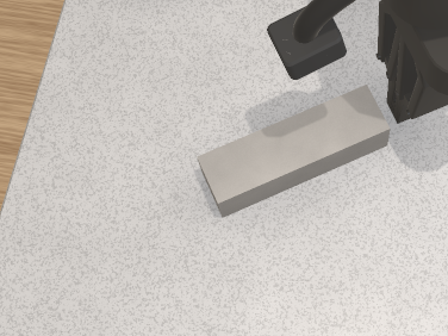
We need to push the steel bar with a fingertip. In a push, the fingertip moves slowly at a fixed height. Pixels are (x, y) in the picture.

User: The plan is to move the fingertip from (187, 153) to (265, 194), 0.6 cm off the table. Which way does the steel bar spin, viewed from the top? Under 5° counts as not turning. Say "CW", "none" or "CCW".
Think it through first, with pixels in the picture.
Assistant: In the picture, it goes mostly right.
The center of mass is at (294, 151). Projected to the push's height, it's at (295, 156).
The push's line passes below the center of mass.
Pushing right, below the center of mass, turns it counterclockwise.
Answer: CCW
